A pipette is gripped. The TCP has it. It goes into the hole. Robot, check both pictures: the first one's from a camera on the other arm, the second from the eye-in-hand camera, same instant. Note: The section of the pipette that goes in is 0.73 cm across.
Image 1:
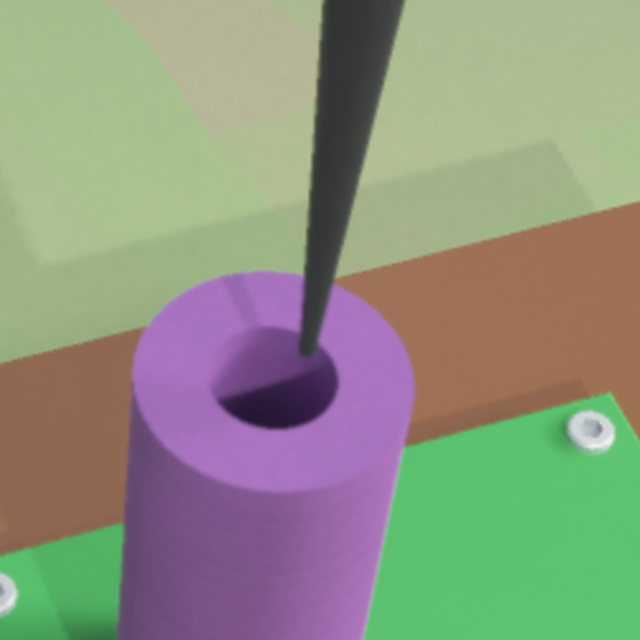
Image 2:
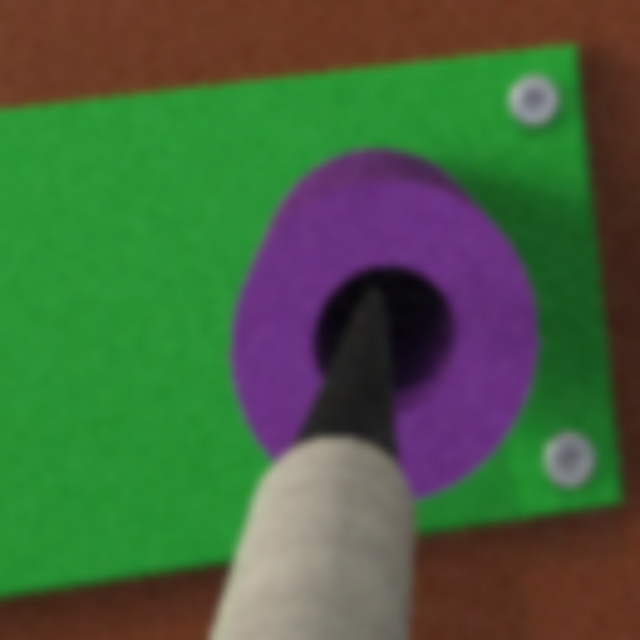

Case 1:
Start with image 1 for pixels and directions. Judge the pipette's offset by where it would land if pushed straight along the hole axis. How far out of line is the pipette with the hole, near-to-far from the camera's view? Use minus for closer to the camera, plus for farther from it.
-3.3 mm

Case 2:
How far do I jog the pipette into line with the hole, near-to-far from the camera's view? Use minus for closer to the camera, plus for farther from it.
+3.3 mm

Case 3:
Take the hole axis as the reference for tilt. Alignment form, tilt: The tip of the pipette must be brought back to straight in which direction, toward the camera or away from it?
The tip must be brought back 7° away from the camera.

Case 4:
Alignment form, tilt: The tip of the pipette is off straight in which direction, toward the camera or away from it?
The tip is off straight by 7° toward the camera.

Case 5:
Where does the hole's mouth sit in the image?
(272, 377)

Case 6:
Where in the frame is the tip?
(307, 352)

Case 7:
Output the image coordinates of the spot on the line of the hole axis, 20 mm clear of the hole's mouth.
(293, 224)

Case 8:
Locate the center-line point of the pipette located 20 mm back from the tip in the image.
(336, 167)

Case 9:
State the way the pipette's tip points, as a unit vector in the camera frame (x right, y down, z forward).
[-0.02, 0.72, 0.70]

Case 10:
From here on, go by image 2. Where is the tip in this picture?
(373, 299)

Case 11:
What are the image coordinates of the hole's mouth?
(385, 340)

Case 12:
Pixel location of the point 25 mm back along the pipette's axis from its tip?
(356, 396)

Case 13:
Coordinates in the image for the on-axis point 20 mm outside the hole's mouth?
(391, 380)

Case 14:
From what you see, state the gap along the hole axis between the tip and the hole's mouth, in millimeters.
8.2

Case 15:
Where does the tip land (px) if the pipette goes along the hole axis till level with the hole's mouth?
(372, 287)

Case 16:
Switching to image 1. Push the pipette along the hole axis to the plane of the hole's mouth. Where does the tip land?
(298, 411)

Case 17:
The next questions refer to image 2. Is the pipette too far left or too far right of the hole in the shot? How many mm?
Left, 1.1 mm

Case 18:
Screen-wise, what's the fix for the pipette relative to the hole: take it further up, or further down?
Take it further down on the screen.

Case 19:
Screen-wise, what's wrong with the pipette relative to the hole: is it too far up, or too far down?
It's too far up on the screen.
